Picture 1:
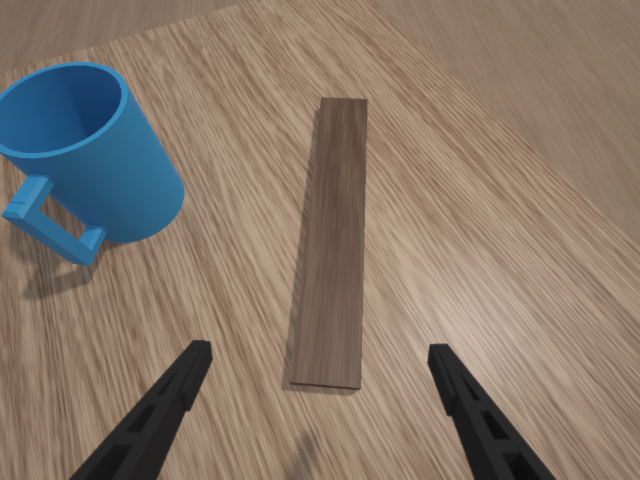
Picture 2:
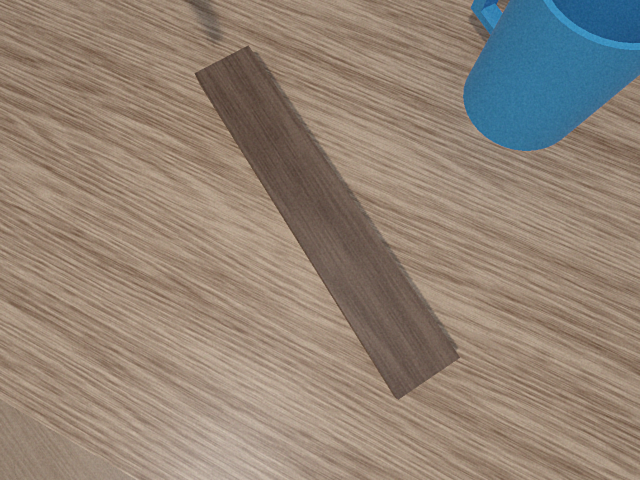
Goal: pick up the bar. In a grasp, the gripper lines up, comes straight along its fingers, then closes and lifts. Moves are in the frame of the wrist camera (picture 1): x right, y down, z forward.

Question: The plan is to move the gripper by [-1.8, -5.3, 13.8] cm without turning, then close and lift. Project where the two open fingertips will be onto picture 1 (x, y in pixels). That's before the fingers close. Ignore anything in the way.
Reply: [244, 220] and [346, 221]

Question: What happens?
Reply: A finger hits the bar on the way in.

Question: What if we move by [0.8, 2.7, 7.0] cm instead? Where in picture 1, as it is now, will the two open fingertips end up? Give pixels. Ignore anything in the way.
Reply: [266, 360] and [404, 362]

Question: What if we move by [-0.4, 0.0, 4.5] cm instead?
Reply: [232, 320] and [390, 322]

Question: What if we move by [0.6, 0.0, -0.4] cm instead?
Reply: [226, 352] and [449, 355]

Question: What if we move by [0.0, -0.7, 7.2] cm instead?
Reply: [251, 297] and [388, 298]
